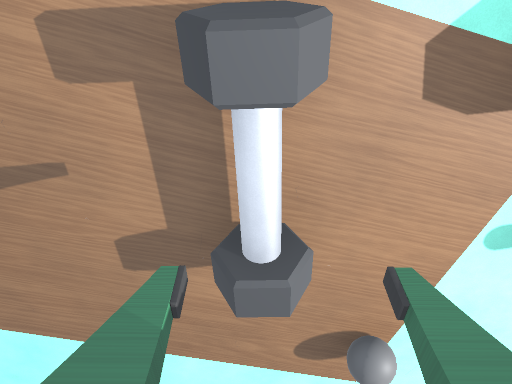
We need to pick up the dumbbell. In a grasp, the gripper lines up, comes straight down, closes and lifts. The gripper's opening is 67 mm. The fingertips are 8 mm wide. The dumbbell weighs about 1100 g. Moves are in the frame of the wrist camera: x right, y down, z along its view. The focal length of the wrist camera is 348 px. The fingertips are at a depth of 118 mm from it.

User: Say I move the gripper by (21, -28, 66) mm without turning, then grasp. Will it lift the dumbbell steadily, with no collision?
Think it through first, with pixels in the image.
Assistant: Open fingertips: (250, 191) and (377, 191)
Their height above the table: 33 mm
Way in: a finger hits the dumbbell at (249, 192).
Answer: No.

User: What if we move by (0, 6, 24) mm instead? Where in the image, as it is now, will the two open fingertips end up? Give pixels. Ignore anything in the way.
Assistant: (198, 274) and (362, 275)

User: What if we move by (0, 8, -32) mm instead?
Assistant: (161, 337) and (433, 339)

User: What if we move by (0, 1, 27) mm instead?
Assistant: (200, 258) and (360, 259)

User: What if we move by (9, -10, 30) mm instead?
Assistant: (221, 233) and (378, 234)
